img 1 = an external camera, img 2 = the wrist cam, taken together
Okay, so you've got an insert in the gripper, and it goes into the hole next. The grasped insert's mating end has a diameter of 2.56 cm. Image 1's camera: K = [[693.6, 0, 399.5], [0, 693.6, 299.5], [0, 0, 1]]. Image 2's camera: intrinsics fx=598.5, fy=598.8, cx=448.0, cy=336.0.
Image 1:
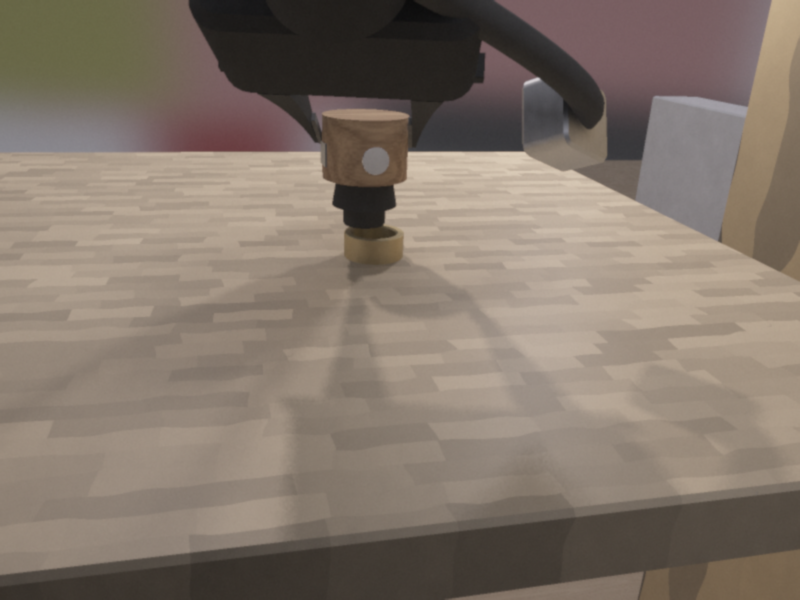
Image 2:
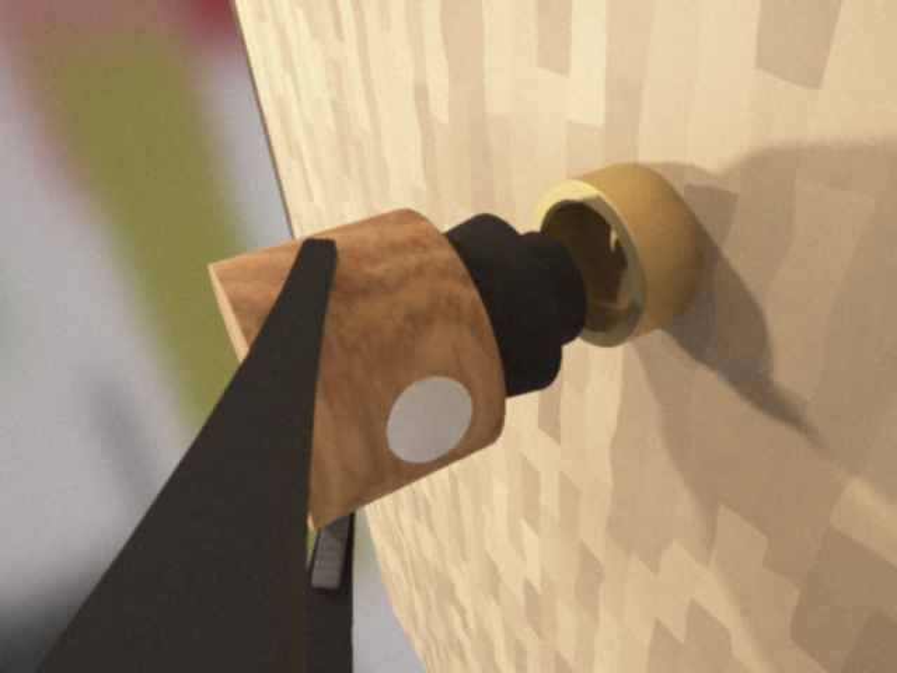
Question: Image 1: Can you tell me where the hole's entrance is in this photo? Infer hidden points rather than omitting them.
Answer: [374, 231]

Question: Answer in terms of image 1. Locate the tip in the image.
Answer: [363, 223]

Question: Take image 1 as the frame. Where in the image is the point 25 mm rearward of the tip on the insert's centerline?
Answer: [364, 182]

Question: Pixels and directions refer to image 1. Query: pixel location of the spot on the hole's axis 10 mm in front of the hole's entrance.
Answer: [374, 215]

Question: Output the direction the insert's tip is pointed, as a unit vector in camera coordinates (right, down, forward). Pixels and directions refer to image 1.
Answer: [-0.04, 0.93, 0.38]

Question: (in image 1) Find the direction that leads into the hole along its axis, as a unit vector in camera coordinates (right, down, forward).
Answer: [-0.04, 0.92, 0.38]

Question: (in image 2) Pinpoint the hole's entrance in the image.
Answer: [580, 267]

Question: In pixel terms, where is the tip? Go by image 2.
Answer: [550, 286]

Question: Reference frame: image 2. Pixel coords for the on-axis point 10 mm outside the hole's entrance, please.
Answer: [541, 282]

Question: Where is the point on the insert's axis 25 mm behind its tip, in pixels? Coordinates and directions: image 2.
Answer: [450, 325]

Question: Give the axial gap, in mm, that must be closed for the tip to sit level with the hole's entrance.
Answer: 3.9 mm

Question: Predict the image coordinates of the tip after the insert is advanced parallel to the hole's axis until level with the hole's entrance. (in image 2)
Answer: [564, 281]

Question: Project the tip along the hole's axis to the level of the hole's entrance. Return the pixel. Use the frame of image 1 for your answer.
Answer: [363, 229]

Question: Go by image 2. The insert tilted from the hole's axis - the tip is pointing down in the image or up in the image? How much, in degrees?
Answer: 0°

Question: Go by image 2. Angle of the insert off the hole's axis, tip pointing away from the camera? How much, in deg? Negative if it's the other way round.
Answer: 0

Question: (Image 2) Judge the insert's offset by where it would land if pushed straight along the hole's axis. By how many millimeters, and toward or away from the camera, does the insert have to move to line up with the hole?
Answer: 7.2 mm toward the camera.

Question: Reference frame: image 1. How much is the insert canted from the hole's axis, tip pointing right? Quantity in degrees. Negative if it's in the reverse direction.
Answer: 0
